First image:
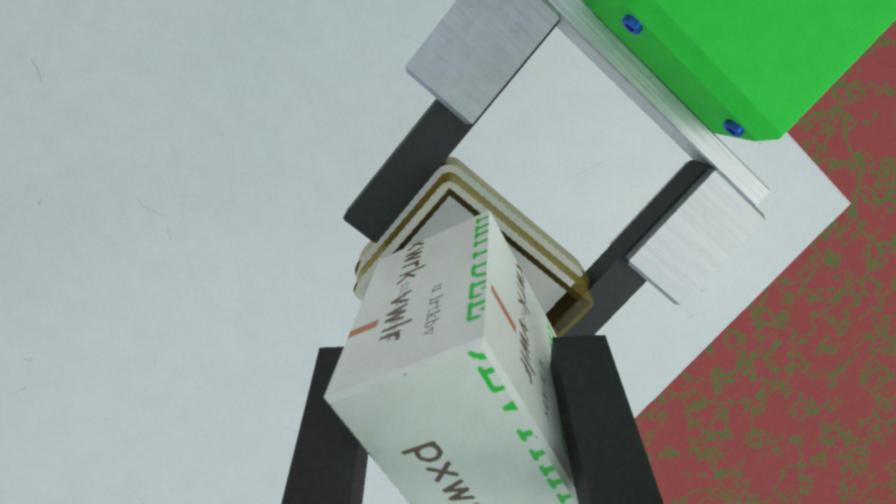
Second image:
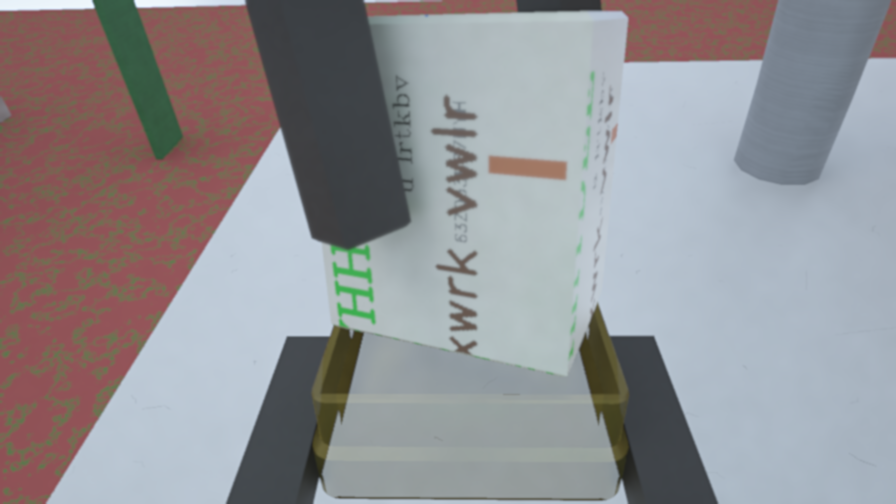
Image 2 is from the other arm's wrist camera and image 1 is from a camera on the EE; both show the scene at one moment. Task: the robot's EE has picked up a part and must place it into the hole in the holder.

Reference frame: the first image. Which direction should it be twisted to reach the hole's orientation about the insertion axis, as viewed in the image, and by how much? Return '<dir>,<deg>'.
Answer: counterclockwise,22

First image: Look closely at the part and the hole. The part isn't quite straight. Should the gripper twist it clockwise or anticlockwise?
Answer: anticlockwise

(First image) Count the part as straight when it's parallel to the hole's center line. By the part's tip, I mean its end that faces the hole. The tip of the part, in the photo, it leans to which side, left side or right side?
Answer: right

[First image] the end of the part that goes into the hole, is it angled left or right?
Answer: right

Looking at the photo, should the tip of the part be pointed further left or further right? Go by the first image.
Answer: It should be pointed further left.

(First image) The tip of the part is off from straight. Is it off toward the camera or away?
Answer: toward

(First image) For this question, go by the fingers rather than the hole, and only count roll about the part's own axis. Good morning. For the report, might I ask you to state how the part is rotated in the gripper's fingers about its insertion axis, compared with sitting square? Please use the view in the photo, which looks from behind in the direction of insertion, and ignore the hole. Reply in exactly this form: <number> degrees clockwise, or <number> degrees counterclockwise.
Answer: 25 degrees counterclockwise

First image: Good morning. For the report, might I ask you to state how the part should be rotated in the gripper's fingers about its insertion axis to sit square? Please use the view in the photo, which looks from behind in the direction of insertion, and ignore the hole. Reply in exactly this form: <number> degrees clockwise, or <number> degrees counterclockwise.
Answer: 25 degrees clockwise
